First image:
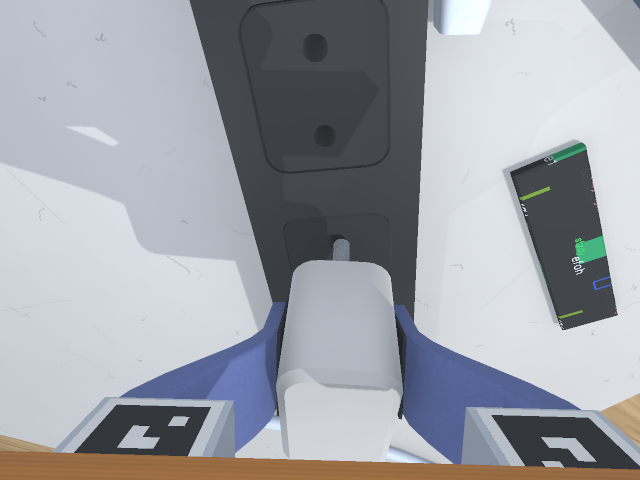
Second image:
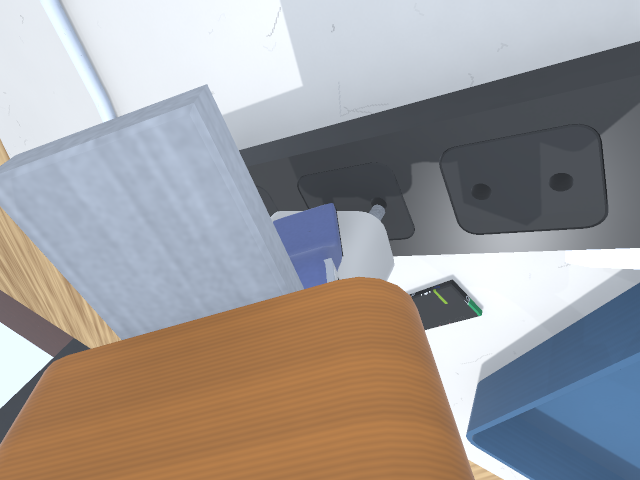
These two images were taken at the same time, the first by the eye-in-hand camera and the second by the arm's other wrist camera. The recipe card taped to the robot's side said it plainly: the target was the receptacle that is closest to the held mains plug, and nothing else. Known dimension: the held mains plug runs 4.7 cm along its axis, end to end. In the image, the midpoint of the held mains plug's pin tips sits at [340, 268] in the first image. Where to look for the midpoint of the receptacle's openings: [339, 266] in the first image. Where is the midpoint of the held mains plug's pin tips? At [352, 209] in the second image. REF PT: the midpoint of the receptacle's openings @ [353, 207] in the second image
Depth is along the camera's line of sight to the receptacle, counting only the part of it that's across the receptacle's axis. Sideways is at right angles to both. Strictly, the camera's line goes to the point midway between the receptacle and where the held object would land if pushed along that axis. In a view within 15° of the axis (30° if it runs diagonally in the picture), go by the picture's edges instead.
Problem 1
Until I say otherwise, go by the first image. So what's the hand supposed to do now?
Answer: Turn the held mains plug 7° counterclockwise, as seen from its rear end. Then slide it straight in.

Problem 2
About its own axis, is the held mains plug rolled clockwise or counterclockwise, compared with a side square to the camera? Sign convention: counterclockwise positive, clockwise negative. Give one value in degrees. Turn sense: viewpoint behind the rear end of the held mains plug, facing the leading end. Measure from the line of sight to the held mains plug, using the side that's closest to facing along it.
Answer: -1

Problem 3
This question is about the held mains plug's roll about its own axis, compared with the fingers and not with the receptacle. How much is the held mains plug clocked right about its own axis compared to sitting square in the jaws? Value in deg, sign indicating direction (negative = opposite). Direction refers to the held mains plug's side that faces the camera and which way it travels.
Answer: 0

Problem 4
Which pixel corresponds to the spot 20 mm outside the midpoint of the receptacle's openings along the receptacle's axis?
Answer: [340, 321]

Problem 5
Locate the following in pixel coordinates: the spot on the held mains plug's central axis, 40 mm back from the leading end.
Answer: [337, 398]

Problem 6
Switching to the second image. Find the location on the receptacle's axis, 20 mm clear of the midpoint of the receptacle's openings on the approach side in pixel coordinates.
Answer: [328, 245]

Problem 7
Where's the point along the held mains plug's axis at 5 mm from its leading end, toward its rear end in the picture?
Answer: [346, 218]

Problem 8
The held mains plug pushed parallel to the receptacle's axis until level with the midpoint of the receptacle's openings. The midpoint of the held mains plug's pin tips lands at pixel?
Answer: [354, 207]

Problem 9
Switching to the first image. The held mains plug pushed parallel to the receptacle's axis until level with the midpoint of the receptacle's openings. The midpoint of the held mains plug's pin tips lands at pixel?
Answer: [340, 266]

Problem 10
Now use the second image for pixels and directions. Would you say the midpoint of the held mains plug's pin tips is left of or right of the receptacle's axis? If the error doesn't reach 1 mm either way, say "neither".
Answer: neither
